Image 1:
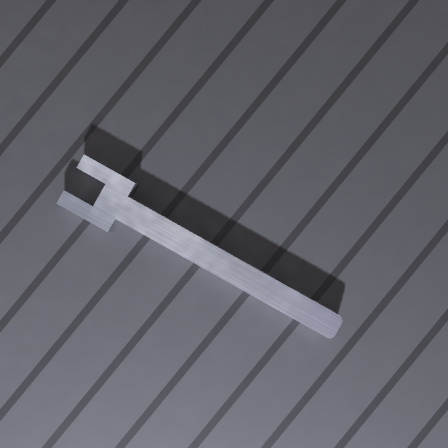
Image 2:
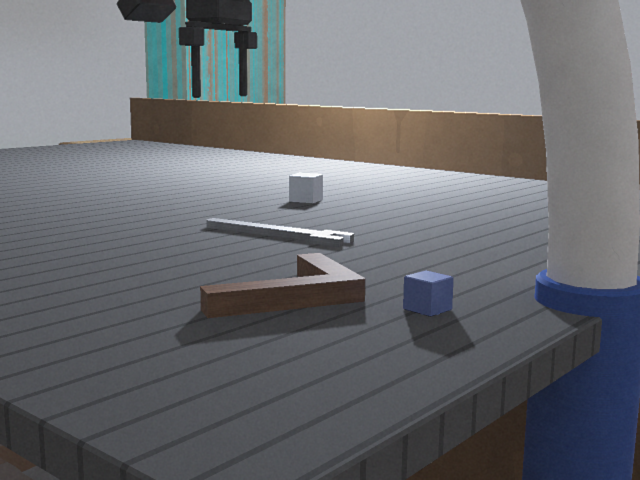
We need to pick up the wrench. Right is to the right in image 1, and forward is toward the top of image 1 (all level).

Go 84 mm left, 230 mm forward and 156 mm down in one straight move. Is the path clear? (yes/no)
no
